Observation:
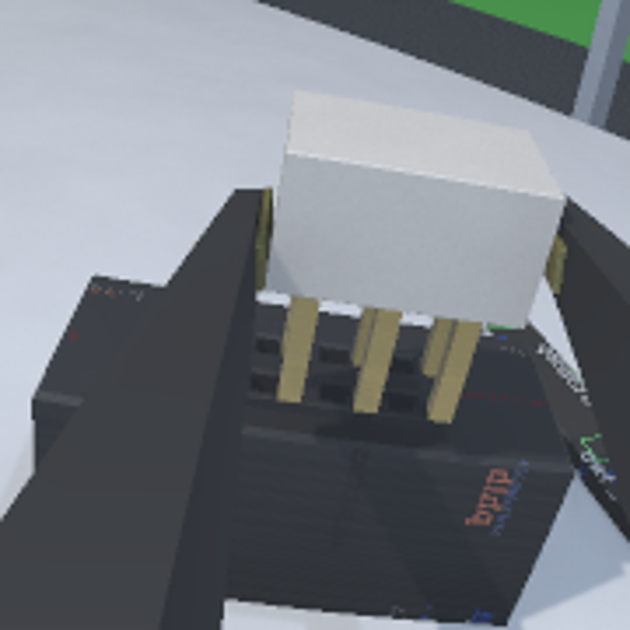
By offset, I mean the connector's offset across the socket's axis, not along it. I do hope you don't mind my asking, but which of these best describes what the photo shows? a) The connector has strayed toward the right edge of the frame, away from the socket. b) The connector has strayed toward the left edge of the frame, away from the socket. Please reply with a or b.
a
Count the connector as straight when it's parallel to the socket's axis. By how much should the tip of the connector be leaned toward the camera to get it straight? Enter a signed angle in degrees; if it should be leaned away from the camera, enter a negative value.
3°
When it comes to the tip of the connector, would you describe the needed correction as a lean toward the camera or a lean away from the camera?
Toward
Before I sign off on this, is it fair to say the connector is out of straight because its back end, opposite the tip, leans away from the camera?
No
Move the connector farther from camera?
Yes
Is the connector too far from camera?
No
